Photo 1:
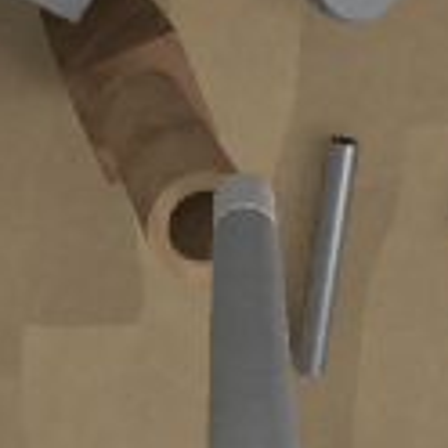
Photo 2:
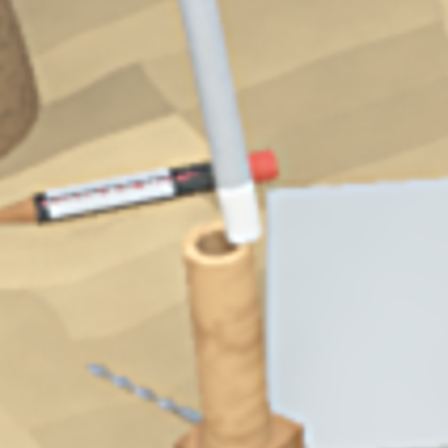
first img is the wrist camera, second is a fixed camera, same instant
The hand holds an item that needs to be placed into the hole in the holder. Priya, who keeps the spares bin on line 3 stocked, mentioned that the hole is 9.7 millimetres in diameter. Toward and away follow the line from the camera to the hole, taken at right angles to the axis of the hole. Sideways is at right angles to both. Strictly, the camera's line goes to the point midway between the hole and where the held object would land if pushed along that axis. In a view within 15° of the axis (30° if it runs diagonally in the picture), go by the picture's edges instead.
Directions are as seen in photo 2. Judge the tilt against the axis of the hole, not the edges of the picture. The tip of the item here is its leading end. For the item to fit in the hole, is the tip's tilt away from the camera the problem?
No

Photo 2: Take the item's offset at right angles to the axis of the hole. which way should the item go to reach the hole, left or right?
left

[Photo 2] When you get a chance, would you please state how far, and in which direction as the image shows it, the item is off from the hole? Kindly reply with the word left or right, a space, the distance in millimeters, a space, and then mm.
right 6.0 mm

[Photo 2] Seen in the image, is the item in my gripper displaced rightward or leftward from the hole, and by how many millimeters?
Rightward, 6.0 mm

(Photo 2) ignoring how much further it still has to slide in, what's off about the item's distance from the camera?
it's too close

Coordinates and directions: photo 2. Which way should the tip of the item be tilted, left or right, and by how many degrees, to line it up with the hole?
Left, 5 degrees

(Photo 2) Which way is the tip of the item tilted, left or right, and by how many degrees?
Right, 5 degrees
